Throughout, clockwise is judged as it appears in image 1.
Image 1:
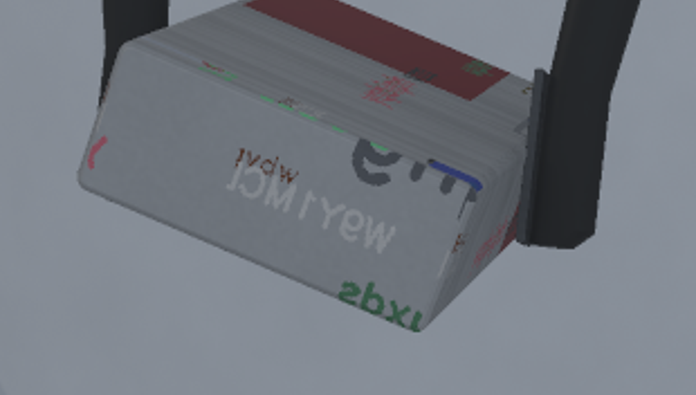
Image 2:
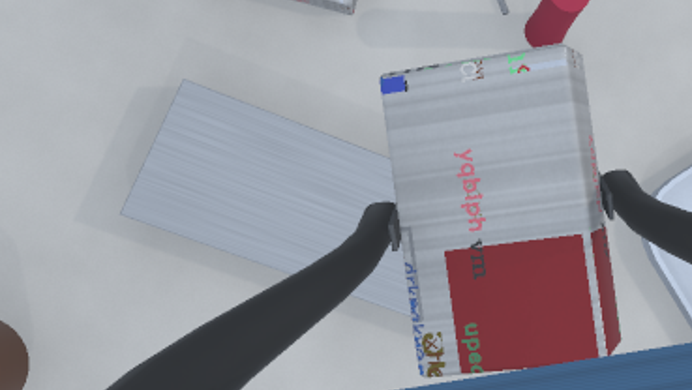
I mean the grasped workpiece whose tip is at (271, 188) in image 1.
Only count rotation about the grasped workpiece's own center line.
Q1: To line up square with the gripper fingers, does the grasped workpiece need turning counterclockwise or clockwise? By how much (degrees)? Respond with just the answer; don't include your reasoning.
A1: counterclockwise, 17.5°
